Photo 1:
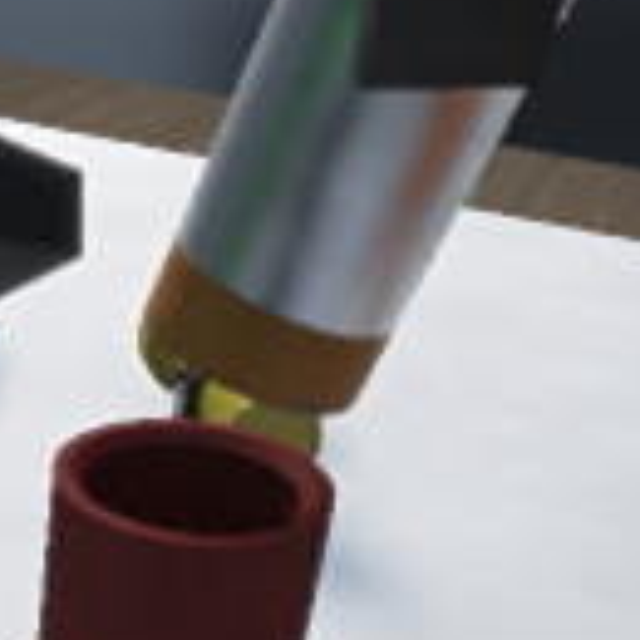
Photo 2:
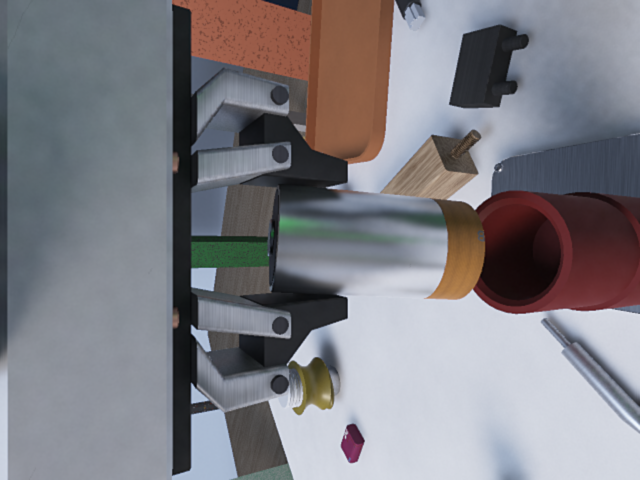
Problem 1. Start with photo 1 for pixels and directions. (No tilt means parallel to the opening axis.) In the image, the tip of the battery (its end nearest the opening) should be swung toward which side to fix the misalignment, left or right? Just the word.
right
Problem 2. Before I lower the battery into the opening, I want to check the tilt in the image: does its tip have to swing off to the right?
Yes
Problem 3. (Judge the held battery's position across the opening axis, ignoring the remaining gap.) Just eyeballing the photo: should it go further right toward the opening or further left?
It should go further left.
